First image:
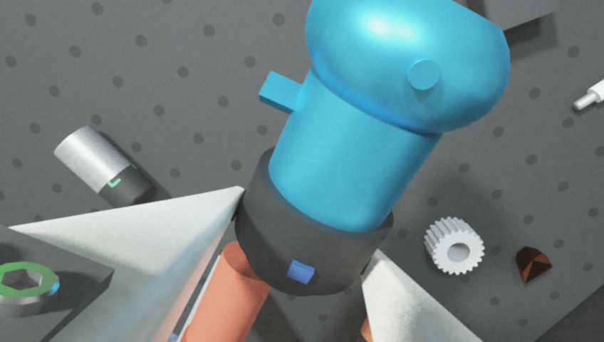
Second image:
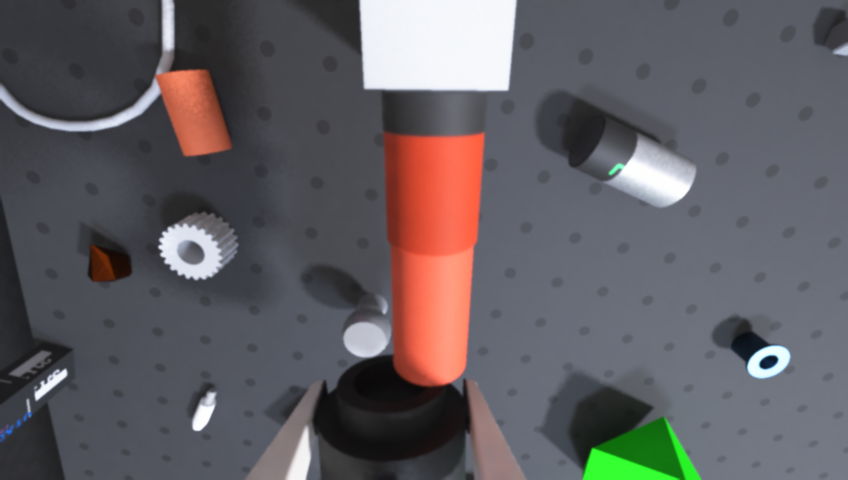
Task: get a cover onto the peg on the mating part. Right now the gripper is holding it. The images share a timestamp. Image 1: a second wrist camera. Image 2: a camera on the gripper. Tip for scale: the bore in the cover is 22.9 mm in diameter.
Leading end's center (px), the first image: (289, 257)
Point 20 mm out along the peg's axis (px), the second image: (428, 410)
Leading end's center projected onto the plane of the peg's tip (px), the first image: (280, 272)
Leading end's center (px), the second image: (391, 379)
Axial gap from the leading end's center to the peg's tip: 7.1 mm
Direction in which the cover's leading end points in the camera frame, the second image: [-0.01, -0.98, -0.21]
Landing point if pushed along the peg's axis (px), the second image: (391, 360)
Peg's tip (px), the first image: (251, 259)
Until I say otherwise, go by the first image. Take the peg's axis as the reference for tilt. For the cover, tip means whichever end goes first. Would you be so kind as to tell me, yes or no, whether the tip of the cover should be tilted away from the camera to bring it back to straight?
No
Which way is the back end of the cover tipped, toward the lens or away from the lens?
Toward the lens
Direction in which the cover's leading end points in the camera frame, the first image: [-0.39, 0.79, 0.47]
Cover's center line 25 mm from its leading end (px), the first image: (318, 203)
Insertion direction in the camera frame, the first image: [-0.42, 0.86, 0.28]
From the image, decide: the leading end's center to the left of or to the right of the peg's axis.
Right
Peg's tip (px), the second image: (429, 359)
